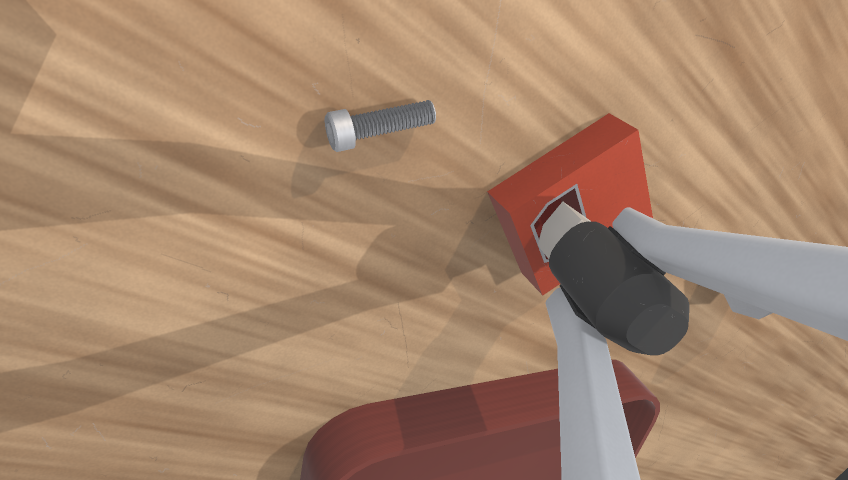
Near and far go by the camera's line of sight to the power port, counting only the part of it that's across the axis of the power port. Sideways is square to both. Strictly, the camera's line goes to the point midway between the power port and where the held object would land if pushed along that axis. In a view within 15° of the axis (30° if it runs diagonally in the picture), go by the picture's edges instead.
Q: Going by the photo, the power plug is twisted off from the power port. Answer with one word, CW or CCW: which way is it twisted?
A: CCW
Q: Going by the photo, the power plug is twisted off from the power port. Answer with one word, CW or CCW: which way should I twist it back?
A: CW
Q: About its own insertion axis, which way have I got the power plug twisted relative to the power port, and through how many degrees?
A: Counterclockwise, through 27 degrees.
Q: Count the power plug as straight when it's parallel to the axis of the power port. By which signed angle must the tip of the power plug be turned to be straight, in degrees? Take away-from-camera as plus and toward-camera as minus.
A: -11°
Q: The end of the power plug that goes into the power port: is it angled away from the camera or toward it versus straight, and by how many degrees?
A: Away from the camera, 11°
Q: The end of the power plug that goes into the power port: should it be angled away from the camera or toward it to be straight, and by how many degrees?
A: Toward the camera, 11°
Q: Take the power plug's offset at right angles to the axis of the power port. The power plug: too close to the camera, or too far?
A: Too far
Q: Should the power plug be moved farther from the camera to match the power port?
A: No
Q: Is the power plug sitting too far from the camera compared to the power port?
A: Yes
